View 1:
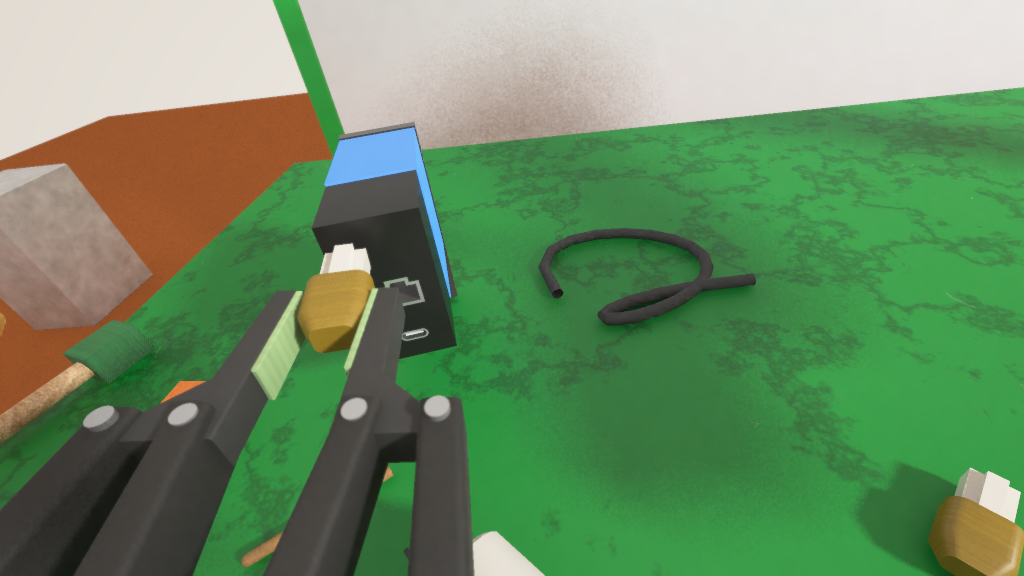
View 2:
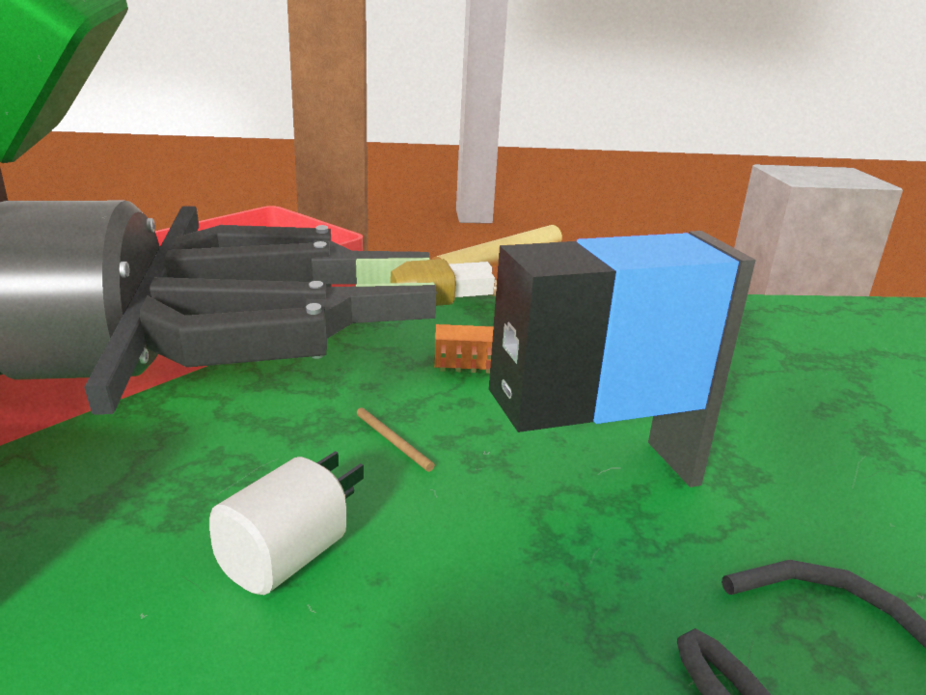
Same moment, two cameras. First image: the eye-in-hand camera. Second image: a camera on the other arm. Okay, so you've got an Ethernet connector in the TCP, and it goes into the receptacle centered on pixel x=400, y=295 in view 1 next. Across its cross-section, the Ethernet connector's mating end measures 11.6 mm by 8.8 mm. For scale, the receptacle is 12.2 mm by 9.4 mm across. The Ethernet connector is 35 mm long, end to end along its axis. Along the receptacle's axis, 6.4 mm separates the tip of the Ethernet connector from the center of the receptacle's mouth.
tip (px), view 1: [348, 259]
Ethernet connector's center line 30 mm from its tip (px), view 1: [336, 325]
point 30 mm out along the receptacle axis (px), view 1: [400, 357]
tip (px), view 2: [489, 278]
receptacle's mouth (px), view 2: [510, 343]
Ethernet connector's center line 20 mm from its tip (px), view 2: [435, 282]
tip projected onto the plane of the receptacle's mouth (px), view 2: [505, 277]
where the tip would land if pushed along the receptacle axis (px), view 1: [350, 248]

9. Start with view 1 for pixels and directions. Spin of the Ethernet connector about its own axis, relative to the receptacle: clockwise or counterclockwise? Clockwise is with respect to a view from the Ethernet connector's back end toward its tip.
clockwise

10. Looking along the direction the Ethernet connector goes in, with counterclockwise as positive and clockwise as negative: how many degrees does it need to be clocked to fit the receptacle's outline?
5.2°

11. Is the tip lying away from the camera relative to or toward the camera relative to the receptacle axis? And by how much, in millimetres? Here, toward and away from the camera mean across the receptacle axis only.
toward, 16.9 mm

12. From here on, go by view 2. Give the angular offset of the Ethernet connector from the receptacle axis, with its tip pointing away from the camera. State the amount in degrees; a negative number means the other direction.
0.0

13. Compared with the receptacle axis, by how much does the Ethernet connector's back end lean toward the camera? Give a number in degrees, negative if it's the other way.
0.0
